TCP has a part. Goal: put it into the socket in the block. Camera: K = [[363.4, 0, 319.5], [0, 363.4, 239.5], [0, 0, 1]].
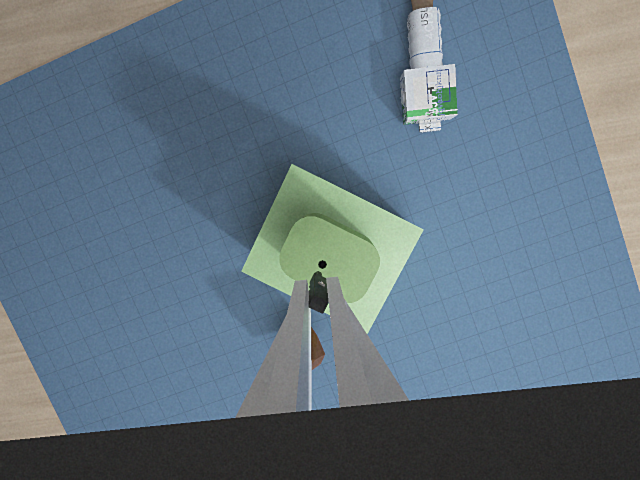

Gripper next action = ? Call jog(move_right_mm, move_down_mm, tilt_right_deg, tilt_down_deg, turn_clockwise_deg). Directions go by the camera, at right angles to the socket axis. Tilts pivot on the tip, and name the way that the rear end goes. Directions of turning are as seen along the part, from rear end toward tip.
jog(0.7, 0.9, -4, -2, 0)
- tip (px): (318, 275)
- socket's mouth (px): (322, 264)
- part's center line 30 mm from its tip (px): (318, 297)
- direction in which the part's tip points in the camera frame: [-0.01, -0.16, 0.99]
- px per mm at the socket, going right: 2.0
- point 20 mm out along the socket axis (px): (320, 273)
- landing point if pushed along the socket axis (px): (321, 262)
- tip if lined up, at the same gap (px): (319, 277)
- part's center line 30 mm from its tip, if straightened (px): (313, 295)
